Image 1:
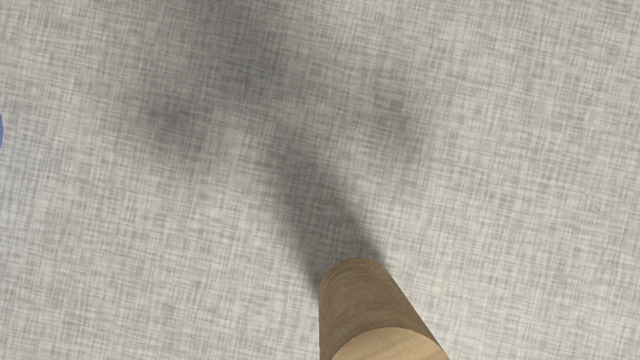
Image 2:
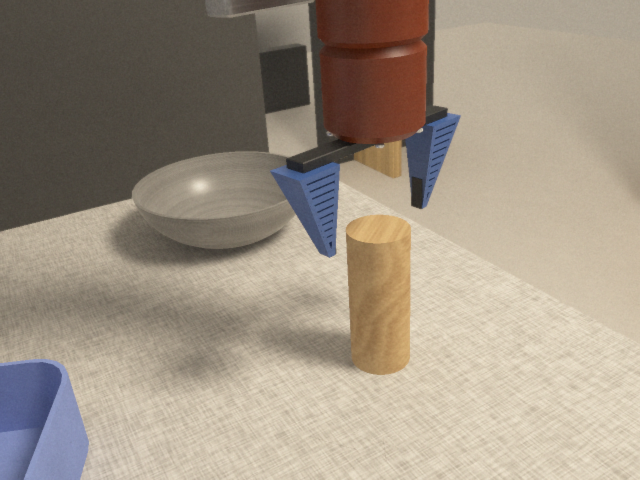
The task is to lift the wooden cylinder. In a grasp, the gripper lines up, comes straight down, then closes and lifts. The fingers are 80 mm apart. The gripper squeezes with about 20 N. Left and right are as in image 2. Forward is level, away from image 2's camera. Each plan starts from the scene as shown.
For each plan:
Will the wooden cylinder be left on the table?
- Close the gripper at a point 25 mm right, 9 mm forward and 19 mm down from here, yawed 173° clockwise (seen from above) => Yes.
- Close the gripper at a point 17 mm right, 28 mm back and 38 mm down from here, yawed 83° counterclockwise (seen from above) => Yes.
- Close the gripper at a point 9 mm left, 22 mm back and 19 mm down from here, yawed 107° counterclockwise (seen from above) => Yes.
